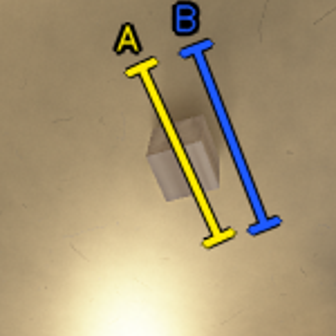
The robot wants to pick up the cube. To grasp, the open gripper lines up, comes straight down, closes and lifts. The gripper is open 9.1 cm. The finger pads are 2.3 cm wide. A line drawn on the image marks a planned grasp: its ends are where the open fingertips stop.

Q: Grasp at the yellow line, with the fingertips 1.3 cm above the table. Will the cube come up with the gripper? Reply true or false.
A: true
